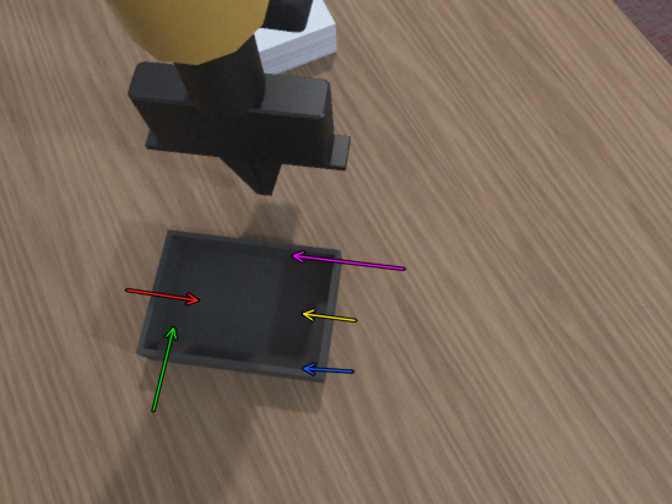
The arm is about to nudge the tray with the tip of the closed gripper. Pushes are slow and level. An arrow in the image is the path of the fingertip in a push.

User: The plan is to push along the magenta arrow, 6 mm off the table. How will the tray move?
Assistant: It slides, and turns counterclockwise by about 20° (seen from above).

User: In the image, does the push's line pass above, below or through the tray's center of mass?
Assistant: Above it

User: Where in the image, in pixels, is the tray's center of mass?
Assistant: (246, 307)

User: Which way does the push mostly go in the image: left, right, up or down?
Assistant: left
